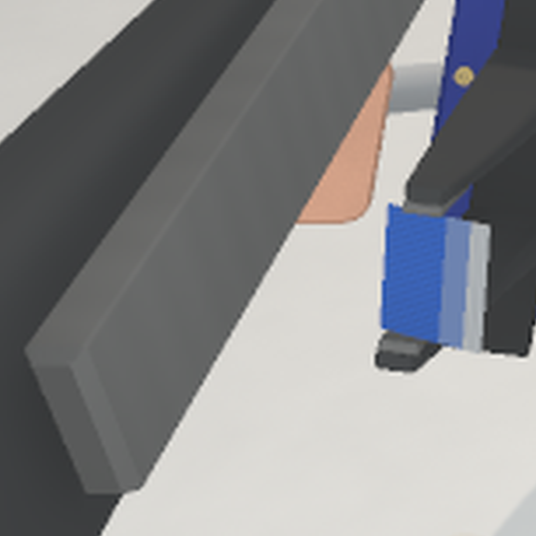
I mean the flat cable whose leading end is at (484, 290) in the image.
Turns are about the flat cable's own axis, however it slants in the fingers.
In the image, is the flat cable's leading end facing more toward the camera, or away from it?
toward
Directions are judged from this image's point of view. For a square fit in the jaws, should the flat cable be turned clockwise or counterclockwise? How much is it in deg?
4 degrees clockwise
